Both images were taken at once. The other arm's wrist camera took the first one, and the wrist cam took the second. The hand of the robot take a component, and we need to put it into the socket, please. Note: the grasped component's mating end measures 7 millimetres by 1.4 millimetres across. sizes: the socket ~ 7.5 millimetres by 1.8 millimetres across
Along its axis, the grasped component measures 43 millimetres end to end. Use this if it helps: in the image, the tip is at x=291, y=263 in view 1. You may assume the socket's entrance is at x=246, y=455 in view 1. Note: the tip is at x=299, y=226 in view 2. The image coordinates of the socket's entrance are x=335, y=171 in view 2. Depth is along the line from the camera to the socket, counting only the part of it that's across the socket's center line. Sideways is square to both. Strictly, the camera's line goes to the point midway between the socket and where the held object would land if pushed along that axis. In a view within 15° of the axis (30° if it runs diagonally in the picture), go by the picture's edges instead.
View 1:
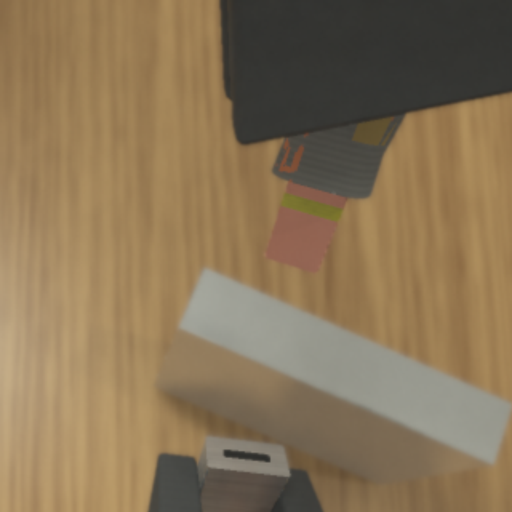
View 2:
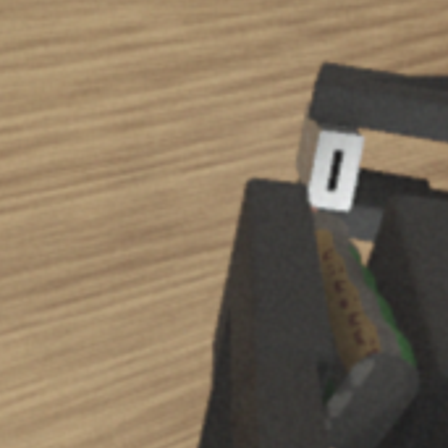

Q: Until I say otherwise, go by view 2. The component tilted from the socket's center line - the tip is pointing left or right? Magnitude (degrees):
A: Left, 2 deg
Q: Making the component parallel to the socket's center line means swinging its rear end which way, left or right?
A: Left
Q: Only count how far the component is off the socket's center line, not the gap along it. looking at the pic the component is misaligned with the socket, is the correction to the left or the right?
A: to the right
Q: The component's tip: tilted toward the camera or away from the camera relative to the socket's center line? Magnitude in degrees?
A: Toward, 1 deg
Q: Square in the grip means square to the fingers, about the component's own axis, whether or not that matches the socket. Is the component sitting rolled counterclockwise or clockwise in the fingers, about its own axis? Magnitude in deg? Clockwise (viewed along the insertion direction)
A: Clockwise, 22 deg
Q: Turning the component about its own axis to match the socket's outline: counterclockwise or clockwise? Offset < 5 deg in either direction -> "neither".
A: Counterclockwise
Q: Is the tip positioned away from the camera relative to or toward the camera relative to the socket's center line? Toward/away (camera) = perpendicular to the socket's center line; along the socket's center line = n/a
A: Toward
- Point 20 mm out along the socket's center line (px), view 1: x=291, y=343
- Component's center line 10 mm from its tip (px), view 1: x=322, y=177
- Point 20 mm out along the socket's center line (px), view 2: x=354, y=212
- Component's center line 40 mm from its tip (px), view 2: x=359, y=387
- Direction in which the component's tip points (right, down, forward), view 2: [0.03, -0.33, 0.94]
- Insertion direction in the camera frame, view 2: [0.07, -0.32, 0.94]
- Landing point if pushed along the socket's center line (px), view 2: x=284, y=169
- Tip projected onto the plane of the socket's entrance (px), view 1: x=236, y=420
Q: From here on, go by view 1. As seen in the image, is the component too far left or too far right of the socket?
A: Too far left
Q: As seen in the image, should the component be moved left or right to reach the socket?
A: Right
